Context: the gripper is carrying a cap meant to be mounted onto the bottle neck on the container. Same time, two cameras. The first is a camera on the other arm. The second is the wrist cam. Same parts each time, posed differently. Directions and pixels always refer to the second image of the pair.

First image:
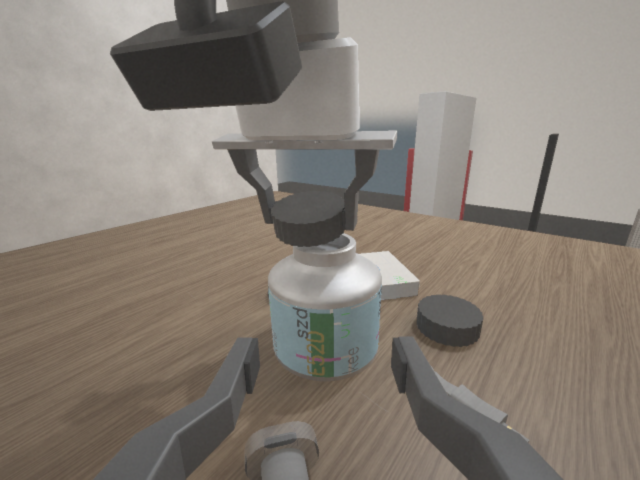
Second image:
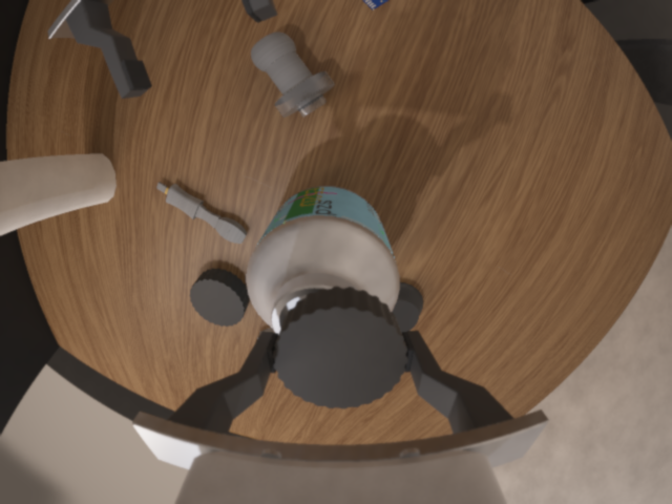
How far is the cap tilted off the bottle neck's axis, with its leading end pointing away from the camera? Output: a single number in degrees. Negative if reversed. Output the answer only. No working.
12
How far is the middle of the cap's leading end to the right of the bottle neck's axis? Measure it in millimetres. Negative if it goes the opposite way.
11
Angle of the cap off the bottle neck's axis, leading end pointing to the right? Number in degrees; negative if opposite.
0
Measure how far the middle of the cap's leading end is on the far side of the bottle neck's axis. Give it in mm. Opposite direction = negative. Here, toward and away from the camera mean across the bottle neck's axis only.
-1
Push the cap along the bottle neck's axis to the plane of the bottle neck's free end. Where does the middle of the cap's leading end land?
[340, 325]
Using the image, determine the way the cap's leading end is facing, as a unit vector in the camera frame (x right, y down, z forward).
[0.01, -0.28, 0.96]
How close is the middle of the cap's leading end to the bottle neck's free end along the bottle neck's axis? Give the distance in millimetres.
10 mm

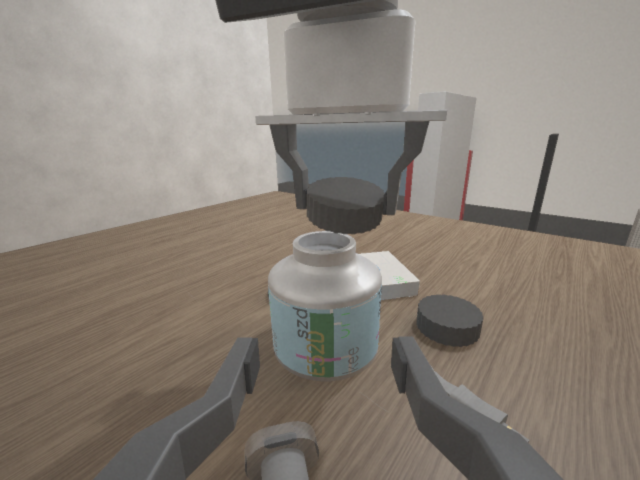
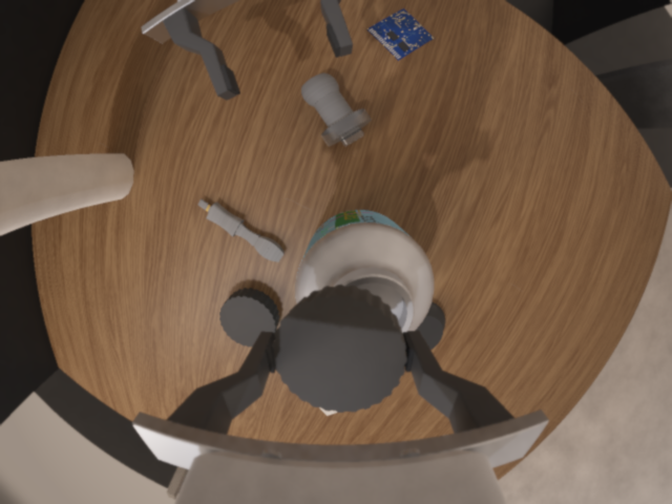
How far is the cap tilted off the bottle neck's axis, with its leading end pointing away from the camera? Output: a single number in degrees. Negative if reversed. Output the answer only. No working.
12
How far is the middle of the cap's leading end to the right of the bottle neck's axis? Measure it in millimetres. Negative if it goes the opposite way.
-16
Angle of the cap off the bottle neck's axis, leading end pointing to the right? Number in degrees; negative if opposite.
6
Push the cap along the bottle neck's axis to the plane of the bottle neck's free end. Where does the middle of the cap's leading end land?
[342, 318]
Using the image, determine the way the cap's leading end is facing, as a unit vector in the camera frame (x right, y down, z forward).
[0.14, -0.09, 0.99]
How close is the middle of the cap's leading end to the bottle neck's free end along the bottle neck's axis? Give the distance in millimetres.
22 mm

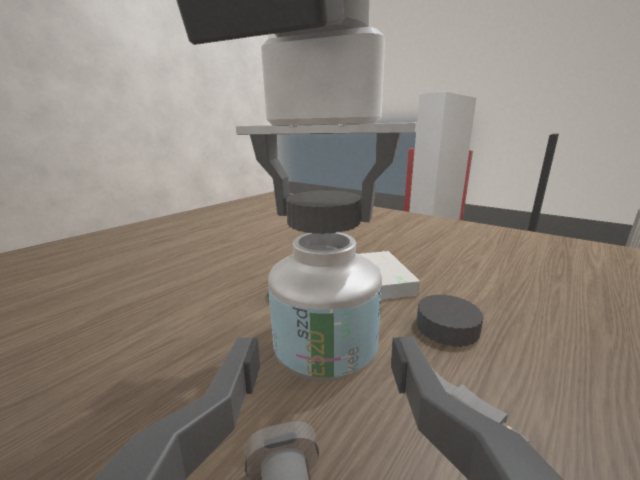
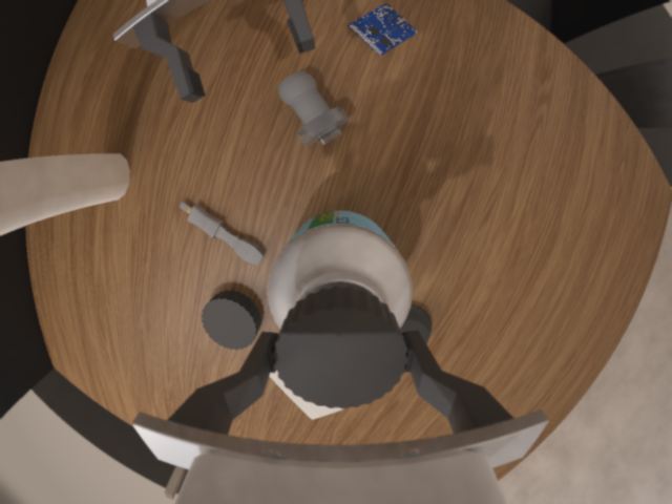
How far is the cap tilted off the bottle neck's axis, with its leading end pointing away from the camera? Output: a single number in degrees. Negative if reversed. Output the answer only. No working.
0
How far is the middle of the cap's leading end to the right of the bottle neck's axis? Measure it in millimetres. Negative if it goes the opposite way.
0
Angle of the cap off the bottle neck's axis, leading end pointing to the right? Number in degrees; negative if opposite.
0
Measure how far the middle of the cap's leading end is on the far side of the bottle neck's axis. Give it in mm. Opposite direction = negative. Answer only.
0
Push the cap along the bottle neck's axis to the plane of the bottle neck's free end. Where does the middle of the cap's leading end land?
[340, 323]
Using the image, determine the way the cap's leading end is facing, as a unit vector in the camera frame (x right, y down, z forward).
[0.01, -0.28, 0.96]
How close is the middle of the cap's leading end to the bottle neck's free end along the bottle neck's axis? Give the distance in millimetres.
16 mm

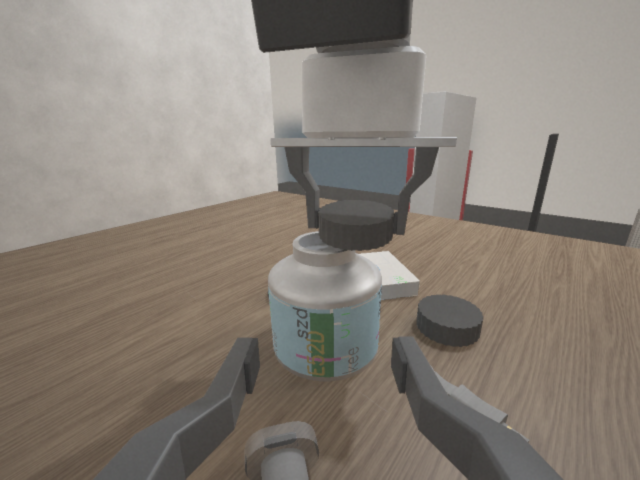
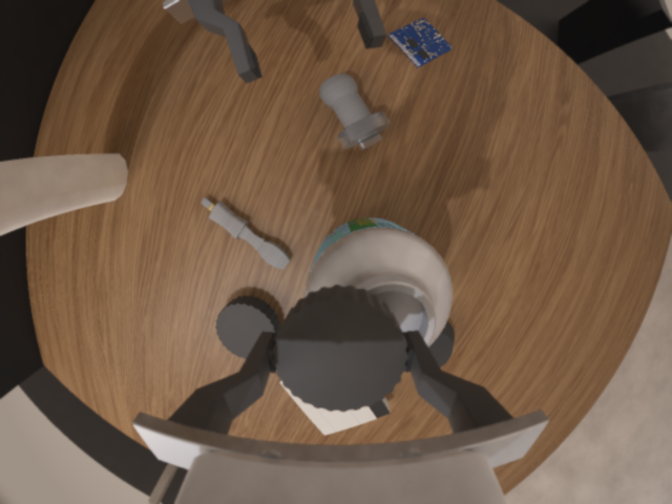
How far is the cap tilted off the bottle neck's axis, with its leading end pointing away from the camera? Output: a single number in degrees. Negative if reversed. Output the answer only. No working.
4
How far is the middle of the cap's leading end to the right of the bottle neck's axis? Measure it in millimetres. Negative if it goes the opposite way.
-24
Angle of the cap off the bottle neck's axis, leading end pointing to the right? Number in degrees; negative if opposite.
0
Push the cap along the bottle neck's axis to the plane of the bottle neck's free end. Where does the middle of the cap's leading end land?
[340, 334]
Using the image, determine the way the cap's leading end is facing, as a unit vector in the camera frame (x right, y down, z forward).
[0.03, -0.14, 0.99]
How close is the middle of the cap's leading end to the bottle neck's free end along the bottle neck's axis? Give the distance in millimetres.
6 mm

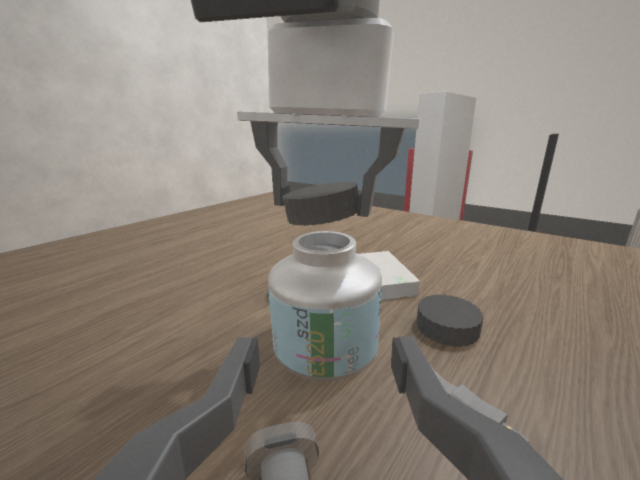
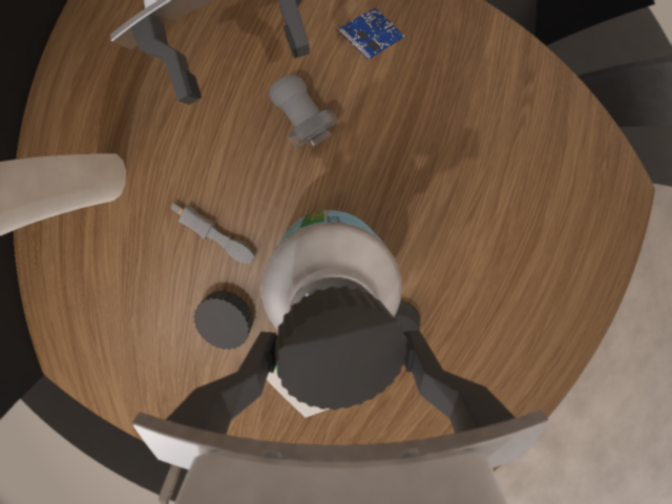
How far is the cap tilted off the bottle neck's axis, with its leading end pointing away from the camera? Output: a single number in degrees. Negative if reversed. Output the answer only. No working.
0
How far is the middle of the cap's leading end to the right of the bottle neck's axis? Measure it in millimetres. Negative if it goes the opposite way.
0
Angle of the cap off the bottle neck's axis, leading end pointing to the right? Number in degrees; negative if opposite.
-9
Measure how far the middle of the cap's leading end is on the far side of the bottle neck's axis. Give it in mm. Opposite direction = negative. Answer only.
0
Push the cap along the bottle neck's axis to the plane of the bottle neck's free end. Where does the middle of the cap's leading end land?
[333, 317]
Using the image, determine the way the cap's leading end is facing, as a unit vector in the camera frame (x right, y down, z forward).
[-0.20, -0.26, 0.94]
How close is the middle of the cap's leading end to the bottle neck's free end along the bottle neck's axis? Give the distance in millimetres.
22 mm
